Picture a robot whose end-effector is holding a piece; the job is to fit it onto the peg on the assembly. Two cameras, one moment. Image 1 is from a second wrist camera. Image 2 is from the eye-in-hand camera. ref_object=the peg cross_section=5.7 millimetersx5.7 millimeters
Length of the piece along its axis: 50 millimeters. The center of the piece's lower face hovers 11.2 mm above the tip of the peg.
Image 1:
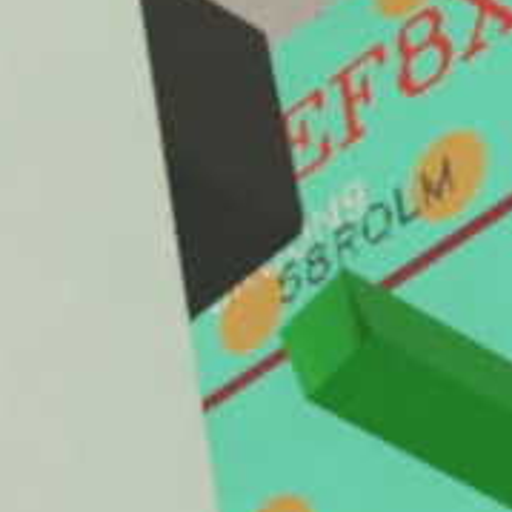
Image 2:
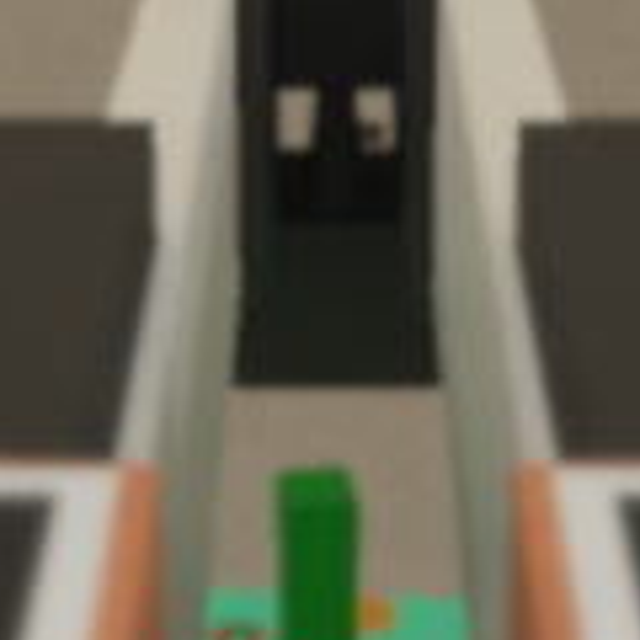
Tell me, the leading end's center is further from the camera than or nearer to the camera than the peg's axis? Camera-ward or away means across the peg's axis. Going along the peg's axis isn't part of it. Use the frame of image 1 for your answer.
further
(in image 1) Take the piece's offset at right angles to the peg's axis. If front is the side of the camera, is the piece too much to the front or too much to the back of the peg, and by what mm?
Too much to the back, 1.2 mm.
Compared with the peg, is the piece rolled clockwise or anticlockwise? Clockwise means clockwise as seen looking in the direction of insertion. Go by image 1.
clockwise
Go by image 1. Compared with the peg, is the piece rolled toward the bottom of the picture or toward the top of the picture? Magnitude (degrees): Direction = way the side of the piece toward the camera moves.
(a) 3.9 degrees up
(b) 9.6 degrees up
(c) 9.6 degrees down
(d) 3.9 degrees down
c
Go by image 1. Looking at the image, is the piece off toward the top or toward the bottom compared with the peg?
It's off toward the top of the image.
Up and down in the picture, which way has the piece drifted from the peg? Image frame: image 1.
Up
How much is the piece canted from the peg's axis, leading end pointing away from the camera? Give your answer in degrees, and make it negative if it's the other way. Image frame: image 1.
0.1
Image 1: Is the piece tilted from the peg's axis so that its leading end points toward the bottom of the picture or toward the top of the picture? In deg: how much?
down, 0.1 degrees
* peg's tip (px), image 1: [324, 332]
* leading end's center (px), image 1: [189, 204]
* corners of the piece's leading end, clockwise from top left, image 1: [84, 181], [267, 24], [312, 232], [108, 392]
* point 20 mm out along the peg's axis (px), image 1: [55, 184]
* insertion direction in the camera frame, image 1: [0.80, 0.47, 0.37]
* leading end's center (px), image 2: [334, 344]
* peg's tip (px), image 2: [316, 486]
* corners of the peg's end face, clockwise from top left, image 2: [275, 471], [346, 465], [359, 501], [285, 507]
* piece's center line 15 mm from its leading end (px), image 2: [335, 162]
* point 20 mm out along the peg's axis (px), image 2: [315, 252]
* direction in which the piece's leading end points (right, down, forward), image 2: [0.00, 0.96, 0.29]
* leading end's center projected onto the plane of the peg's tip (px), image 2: [334, 470]
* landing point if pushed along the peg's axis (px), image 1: [334, 286]
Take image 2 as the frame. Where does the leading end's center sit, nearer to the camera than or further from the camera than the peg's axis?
further
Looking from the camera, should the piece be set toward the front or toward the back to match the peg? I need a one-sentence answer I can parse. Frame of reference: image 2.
It should be set toward the front.
